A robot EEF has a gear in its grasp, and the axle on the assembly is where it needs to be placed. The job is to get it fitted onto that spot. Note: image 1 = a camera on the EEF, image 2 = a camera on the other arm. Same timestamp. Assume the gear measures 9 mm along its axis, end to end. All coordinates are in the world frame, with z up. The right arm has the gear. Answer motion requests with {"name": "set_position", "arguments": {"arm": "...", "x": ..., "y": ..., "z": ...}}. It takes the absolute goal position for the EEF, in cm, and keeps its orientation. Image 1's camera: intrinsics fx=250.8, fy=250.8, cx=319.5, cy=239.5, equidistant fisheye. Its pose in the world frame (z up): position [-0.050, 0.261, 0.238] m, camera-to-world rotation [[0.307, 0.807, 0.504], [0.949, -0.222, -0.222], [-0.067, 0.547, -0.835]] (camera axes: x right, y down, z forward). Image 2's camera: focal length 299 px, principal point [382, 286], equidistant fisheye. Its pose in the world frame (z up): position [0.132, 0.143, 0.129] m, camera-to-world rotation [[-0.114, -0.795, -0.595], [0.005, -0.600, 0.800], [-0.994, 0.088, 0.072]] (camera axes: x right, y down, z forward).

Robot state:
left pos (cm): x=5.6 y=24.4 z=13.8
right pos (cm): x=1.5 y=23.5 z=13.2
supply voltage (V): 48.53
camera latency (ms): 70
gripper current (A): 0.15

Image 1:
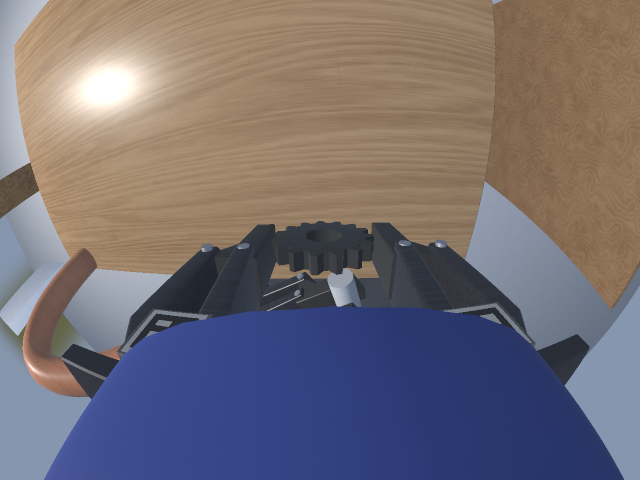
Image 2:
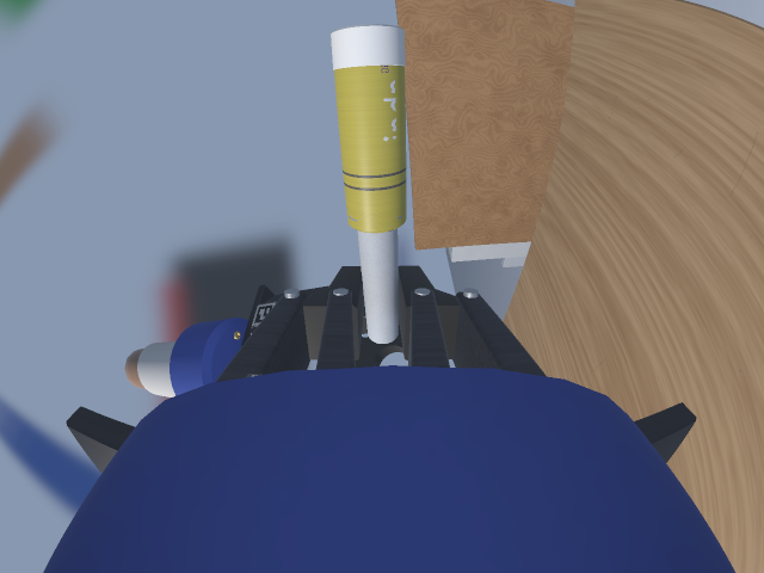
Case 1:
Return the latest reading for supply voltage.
48.53 V
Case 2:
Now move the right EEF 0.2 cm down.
{"name": "set_position", "arguments": {"arm": "right", "x": 1.5, "y": 23.5, "z": 13.0}}
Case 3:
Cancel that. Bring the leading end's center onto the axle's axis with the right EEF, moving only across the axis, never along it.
{"name": "set_position", "arguments": {"arm": "right", "x": 1.5, "y": 24.0, "z": 13.5}}
